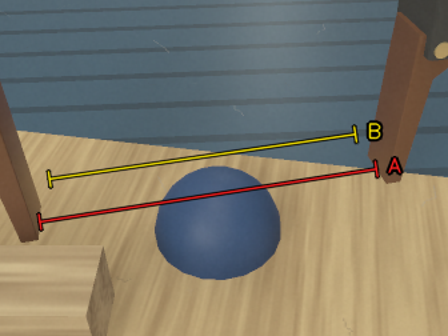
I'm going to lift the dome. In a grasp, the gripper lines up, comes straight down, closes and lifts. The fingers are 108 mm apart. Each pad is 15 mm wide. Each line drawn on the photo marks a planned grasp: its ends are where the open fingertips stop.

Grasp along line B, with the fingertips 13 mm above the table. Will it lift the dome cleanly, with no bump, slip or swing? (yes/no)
no
